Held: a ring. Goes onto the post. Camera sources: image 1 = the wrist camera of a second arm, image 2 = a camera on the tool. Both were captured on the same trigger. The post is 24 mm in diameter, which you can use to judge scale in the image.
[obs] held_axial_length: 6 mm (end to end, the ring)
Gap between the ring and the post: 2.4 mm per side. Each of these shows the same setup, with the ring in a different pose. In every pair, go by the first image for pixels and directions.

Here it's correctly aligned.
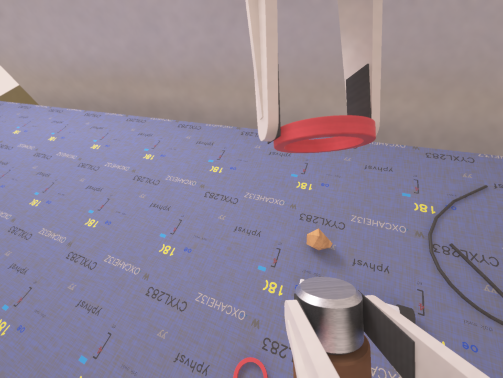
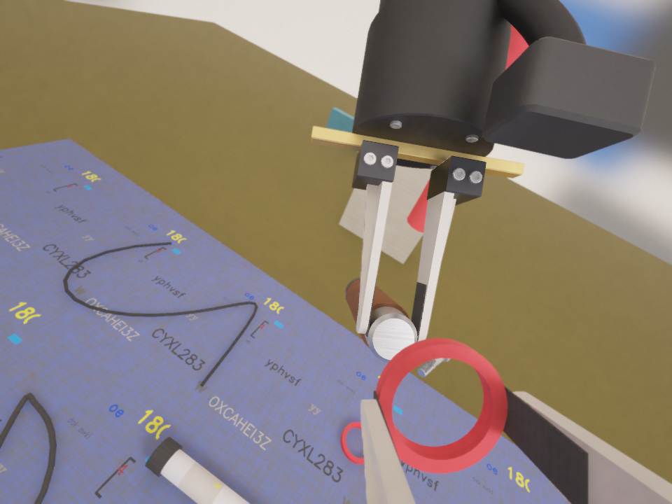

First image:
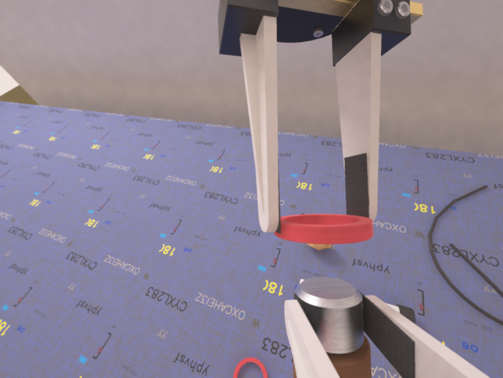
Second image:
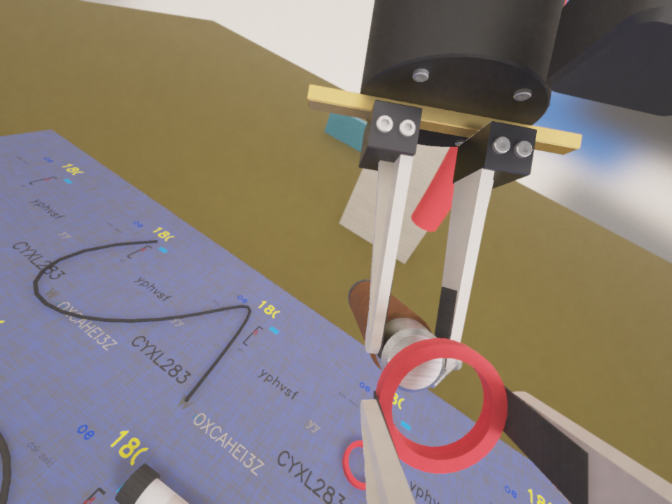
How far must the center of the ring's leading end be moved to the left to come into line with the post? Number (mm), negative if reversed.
-1.6
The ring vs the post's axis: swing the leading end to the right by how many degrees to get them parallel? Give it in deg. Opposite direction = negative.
0
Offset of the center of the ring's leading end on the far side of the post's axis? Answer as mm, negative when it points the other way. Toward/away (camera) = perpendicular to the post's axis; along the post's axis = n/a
2.4
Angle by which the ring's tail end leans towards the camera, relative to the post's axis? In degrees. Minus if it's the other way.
0
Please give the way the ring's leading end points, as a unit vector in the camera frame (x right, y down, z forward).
[0.03, 1.00, -0.01]

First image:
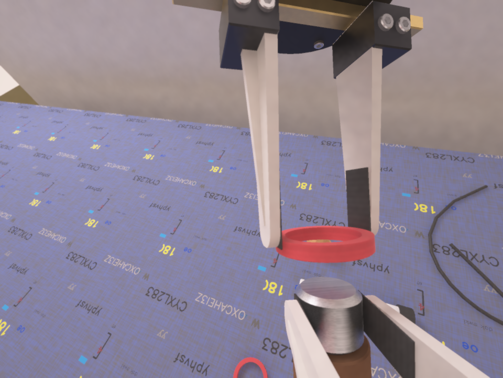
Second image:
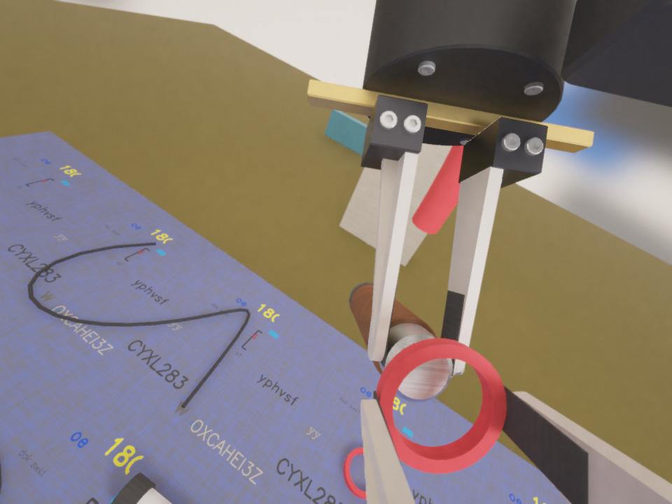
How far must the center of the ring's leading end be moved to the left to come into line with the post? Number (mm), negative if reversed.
-1.1
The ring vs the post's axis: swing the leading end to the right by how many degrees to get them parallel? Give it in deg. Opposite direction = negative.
-2
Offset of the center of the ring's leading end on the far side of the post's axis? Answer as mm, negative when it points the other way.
2.2
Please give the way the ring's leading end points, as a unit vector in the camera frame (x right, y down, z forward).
[0.07, 1.00, -0.01]
